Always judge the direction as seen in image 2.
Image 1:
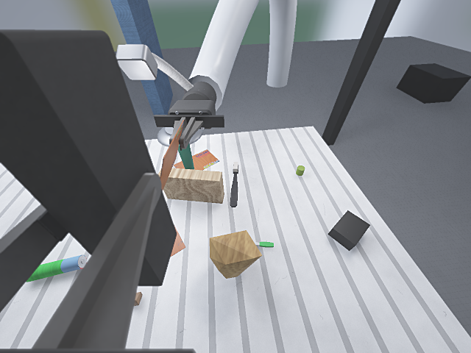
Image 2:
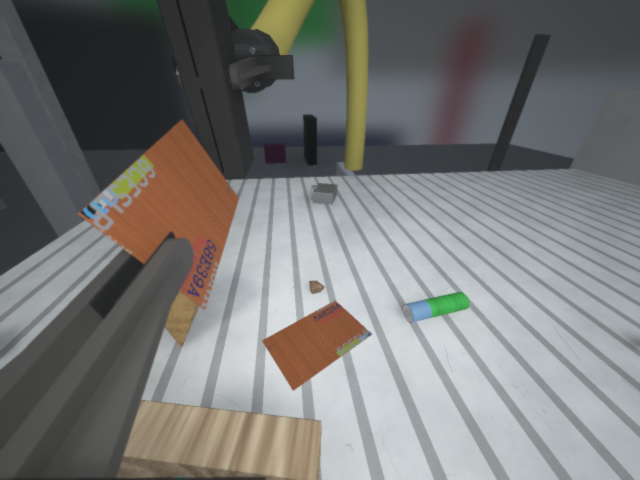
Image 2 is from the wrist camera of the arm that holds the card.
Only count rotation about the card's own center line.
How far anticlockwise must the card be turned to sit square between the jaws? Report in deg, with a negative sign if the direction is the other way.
-20

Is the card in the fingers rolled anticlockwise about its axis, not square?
Yes
